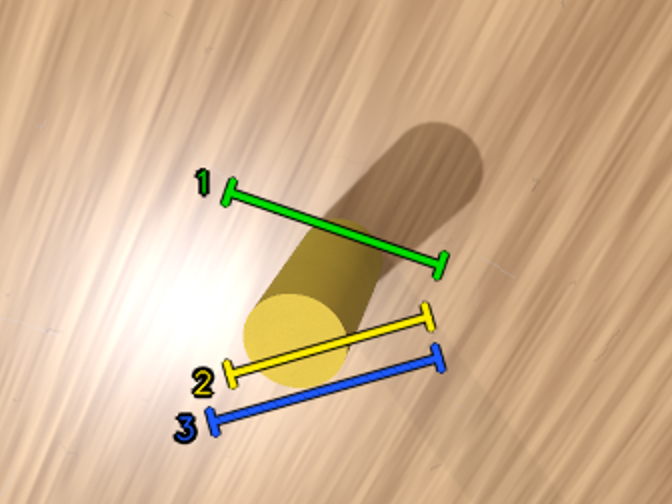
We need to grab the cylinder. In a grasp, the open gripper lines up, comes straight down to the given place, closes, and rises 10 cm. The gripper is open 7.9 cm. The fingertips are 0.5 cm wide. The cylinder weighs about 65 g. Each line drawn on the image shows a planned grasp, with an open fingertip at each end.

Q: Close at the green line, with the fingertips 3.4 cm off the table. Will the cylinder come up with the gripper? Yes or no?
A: No
